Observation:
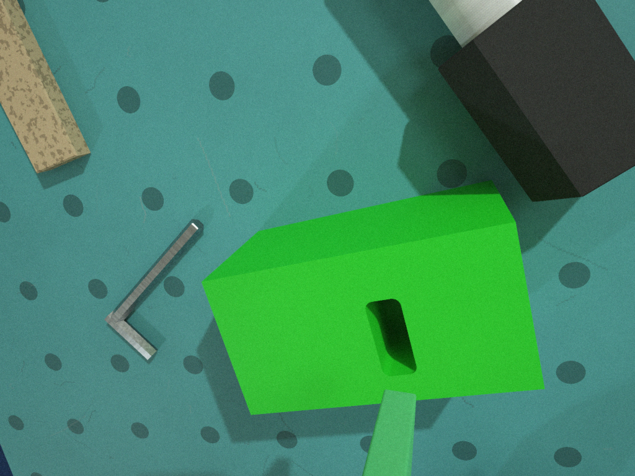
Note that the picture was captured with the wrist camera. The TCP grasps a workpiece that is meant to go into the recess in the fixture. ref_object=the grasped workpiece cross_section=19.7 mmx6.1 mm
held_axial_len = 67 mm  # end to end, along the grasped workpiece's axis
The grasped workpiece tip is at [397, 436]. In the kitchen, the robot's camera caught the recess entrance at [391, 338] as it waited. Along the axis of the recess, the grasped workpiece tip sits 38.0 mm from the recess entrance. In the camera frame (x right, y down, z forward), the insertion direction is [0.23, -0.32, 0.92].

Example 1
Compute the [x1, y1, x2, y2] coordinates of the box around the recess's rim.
[363, 297, 418, 377]
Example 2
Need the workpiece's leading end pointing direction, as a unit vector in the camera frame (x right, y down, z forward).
[0.26, -0.18, 0.95]
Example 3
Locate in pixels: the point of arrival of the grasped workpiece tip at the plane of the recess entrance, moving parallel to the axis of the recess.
[407, 335]
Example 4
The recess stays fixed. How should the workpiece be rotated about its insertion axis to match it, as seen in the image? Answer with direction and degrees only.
counterclockwise 15 degrees
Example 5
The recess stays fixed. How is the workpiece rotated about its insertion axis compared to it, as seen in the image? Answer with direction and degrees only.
clockwise 15 degrees
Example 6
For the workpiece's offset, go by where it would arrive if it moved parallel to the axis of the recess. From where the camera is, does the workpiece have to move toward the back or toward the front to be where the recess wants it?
back
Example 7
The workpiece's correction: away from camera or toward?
Away from the camera.
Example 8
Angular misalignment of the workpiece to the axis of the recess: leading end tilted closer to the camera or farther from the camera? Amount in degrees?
8° farther
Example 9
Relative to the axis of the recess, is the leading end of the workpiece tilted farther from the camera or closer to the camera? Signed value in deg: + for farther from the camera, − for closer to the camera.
8
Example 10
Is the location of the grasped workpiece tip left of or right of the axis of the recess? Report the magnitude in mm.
4.1 mm right
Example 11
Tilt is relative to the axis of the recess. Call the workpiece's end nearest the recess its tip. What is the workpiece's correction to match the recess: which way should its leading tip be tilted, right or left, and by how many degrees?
Left, 3 degrees
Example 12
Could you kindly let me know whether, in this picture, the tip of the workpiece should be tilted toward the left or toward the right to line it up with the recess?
The tip should be tilted toward the left.
